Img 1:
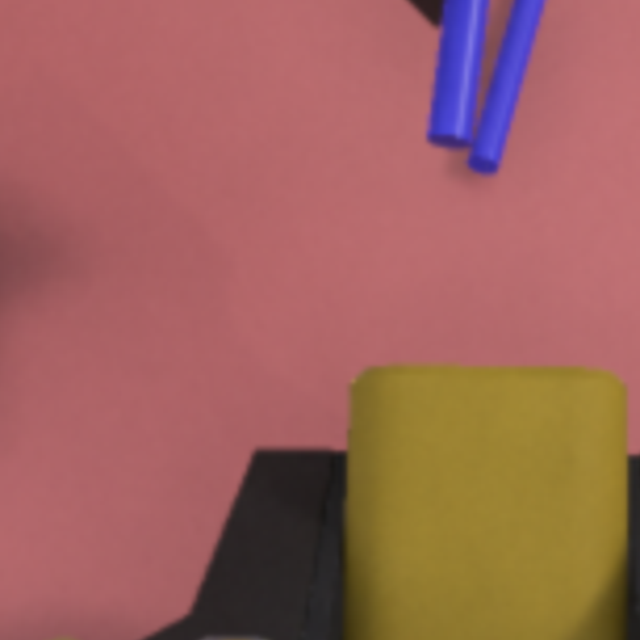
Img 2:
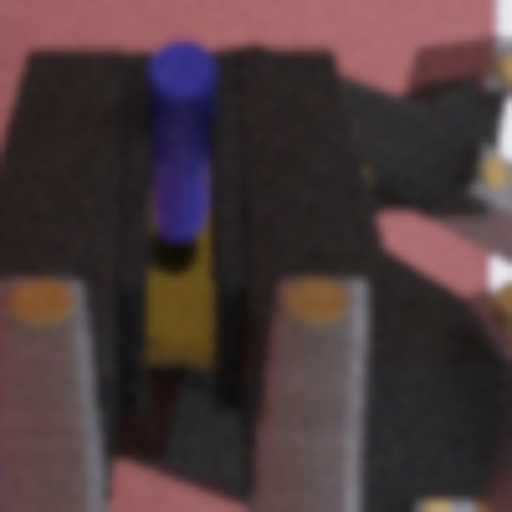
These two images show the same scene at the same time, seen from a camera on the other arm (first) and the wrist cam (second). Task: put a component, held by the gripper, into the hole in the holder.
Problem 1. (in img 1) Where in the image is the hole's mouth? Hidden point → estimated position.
[461, 394]

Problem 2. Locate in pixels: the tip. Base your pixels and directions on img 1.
[448, 141]

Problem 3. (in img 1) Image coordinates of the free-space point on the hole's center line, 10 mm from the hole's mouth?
[462, 308]

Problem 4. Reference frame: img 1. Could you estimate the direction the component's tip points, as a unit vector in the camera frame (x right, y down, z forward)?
[-0.11, 0.97, -0.22]

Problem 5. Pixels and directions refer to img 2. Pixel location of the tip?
[179, 216]

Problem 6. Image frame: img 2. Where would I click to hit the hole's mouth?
[173, 249]

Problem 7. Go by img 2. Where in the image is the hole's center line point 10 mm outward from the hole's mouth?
[173, 232]

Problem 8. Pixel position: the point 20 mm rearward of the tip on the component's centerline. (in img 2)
[181, 150]

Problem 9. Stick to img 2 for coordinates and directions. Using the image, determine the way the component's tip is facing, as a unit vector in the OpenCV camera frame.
[-0.06, 0.45, 0.89]

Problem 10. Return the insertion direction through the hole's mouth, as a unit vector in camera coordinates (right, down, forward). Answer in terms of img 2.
[-0.07, 0.36, 0.93]

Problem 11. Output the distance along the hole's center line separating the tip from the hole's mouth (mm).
29.5

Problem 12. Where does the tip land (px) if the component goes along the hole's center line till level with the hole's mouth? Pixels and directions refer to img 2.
[178, 267]

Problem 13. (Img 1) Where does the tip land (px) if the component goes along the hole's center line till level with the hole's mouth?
[444, 392]

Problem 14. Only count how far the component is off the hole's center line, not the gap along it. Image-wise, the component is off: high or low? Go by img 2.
Low

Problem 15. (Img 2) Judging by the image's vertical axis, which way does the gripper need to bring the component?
Up

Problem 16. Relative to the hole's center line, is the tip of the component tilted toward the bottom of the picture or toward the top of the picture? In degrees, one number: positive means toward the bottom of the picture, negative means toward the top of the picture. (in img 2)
+6

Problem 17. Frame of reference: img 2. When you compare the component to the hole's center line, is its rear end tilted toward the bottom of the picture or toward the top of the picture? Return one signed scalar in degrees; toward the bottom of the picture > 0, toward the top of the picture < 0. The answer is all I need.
-6

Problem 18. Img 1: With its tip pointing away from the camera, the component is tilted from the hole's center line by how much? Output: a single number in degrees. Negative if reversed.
-1
